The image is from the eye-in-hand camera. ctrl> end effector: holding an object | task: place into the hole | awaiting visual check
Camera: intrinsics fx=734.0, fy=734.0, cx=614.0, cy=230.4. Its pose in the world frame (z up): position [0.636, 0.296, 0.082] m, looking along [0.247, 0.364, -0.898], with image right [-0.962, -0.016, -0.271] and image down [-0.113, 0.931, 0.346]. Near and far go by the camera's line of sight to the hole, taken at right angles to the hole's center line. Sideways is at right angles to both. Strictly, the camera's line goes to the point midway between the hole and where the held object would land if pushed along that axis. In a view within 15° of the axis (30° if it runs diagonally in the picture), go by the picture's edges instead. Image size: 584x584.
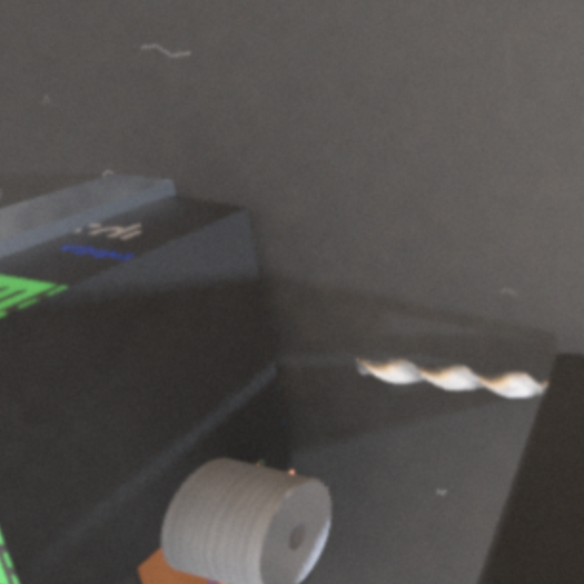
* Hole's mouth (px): (297, 536)
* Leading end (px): (361, 365)
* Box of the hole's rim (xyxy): [289, 522, 306, 550]
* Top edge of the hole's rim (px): (302, 522)
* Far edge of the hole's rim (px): (305, 536)
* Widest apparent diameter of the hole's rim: 30 px
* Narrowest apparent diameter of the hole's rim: 14 px
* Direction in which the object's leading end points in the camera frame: [-0.97, -0.06, 0.25]
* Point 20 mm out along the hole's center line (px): (408, 564)
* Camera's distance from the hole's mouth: 13.8 cm
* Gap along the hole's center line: 6.8 mm
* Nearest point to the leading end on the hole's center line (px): (334, 545)
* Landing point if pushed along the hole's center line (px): (324, 359)
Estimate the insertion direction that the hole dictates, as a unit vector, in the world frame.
[1.00, 0.00, 0.00]
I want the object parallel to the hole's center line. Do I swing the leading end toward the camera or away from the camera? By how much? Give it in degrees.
1° toward
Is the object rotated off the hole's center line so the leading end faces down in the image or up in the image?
Down
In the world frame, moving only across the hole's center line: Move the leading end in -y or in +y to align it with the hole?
+y
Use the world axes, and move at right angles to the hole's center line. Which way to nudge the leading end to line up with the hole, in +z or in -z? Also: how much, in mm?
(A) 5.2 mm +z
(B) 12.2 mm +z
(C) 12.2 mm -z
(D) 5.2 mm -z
B
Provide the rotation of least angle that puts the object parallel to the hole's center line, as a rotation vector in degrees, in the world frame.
[0, 1, -3]
